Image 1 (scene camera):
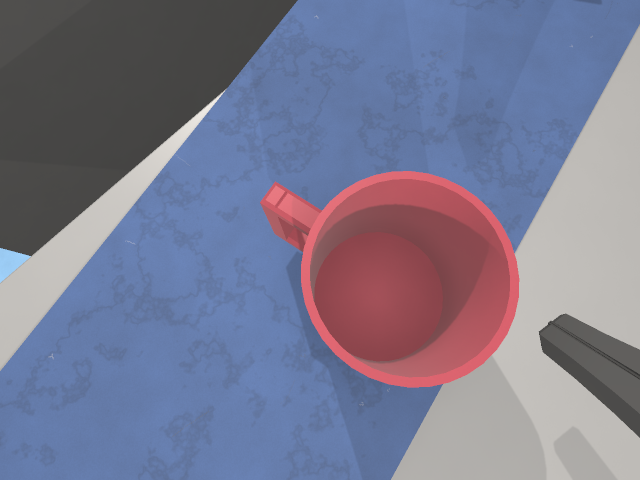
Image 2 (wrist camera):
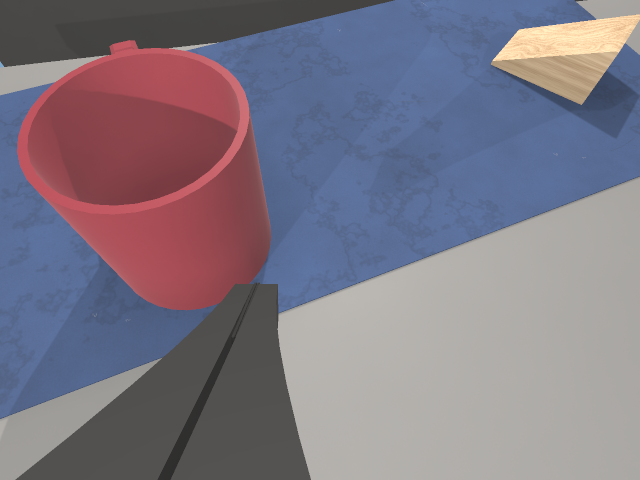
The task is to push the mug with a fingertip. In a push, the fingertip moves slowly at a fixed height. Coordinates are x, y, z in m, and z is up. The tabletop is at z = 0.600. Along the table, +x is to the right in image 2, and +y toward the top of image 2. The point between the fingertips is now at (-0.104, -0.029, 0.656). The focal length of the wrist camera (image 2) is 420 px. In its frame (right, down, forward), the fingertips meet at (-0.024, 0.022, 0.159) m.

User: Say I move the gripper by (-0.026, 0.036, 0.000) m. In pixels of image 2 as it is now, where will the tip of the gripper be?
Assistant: (202, 219)

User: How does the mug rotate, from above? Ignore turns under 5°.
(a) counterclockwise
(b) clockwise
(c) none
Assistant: c

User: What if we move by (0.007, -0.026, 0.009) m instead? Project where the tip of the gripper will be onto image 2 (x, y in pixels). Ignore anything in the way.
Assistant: (270, 364)

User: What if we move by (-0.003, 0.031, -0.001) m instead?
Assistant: (256, 229)

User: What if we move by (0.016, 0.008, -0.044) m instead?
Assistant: (302, 317)

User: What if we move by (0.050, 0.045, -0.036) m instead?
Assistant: (372, 241)

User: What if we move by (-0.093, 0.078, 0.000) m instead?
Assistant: (71, 142)

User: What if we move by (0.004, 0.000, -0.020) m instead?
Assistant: (272, 316)

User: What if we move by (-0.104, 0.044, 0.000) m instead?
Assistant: (22, 202)

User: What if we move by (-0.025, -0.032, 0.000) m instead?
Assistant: (175, 388)
